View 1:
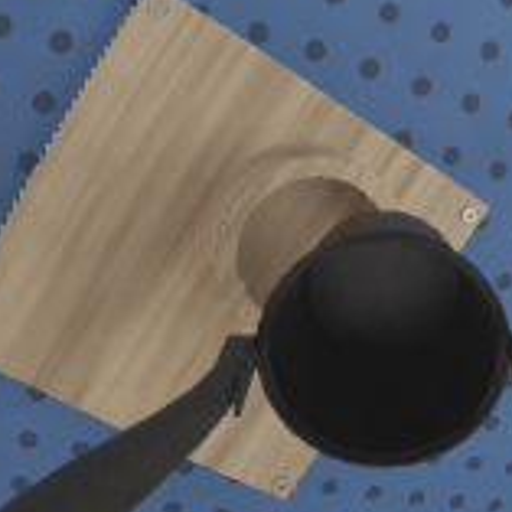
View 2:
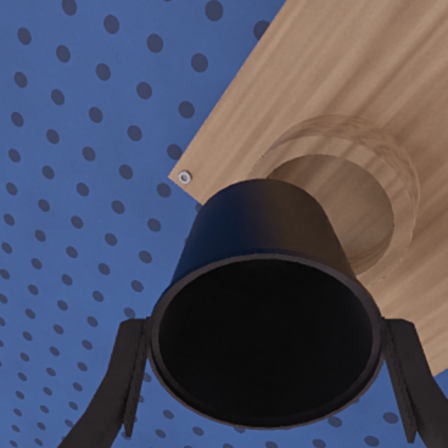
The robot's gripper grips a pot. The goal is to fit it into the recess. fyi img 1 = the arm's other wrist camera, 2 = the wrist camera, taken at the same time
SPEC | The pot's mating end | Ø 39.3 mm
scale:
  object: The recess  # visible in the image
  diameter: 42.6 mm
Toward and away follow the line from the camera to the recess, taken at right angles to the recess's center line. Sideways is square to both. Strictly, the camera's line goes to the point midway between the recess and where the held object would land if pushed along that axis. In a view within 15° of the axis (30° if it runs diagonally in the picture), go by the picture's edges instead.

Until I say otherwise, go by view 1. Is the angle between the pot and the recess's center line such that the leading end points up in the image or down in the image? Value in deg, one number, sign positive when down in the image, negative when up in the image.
4
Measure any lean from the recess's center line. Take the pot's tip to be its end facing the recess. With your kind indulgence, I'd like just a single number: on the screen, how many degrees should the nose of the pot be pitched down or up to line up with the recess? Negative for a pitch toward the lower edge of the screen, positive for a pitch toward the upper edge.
+4°
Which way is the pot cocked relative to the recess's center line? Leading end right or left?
Right
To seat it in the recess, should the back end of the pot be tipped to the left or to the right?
right
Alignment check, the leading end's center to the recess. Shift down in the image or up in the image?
Up
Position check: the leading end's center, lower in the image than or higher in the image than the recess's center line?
Lower
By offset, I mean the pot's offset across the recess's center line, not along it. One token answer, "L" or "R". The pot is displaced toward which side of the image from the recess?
R
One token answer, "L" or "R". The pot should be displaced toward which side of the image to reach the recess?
L
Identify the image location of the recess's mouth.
[314, 253]
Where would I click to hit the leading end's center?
[383, 285]
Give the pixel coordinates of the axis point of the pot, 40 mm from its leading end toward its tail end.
[383, 347]
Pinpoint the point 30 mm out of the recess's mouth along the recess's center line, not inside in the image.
[345, 295]
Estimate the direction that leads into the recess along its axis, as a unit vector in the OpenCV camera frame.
[-0.32, -0.34, 0.89]
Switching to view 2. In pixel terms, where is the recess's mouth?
[320, 220]
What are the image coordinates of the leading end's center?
[260, 241]
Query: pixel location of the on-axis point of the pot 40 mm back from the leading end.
[263, 337]
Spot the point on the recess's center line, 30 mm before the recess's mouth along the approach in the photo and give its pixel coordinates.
[295, 270]
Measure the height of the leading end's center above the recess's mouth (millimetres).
21.8 mm
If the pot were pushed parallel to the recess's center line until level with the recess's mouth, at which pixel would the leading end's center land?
[281, 208]
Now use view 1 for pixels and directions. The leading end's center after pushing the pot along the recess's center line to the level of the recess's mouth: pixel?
[358, 256]
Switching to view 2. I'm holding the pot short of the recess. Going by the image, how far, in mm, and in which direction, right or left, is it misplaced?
12.2 mm, left
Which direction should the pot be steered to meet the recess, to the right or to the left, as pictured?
It should be steered to the right.
